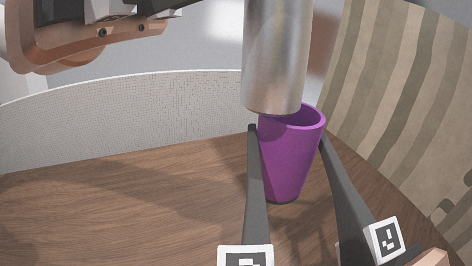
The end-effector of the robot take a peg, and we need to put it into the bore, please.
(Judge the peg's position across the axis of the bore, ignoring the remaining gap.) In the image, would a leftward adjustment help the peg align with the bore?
No
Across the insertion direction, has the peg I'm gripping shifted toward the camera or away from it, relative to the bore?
It has shifted toward the camera.
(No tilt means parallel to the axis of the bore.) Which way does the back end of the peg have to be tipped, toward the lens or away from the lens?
Toward the lens
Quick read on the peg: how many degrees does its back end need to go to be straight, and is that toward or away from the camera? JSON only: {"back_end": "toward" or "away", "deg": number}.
{"back_end": "toward", "deg": 2}
